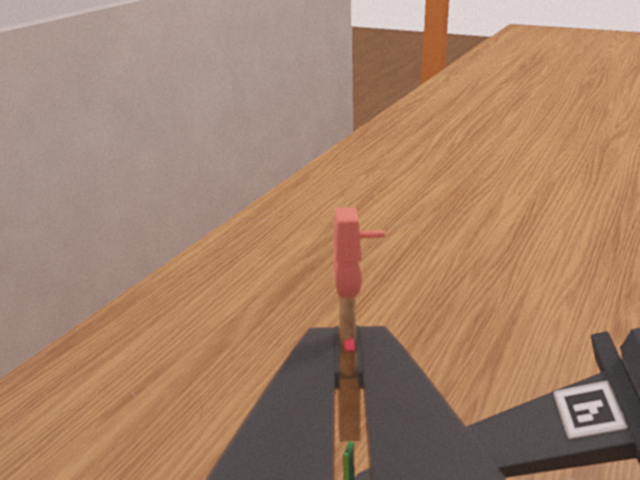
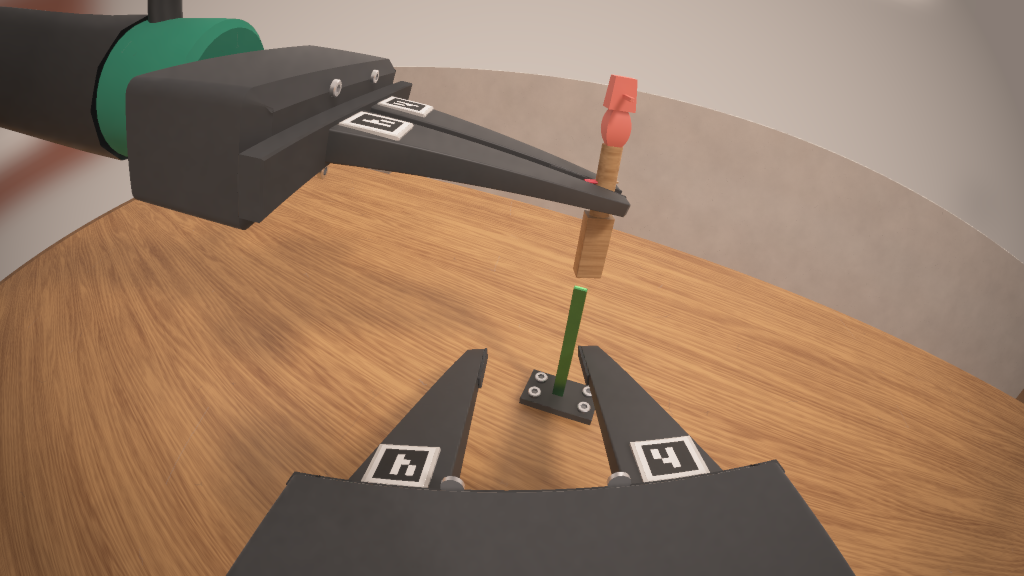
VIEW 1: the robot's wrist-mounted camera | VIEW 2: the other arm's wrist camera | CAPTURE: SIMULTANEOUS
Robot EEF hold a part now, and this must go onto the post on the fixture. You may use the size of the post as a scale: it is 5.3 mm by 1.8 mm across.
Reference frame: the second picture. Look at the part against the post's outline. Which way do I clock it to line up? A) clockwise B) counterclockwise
A
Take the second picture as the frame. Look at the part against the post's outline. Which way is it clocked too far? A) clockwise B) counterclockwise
B
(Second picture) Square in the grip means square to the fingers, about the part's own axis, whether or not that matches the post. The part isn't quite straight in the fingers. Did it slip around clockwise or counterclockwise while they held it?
It slipped around counterclockwise, 4 degrees.
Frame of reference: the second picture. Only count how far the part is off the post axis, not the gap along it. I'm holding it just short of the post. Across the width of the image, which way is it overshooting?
To the right.
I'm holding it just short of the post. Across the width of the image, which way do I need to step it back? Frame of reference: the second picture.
To the left.
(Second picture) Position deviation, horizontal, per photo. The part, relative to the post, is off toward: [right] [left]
Right
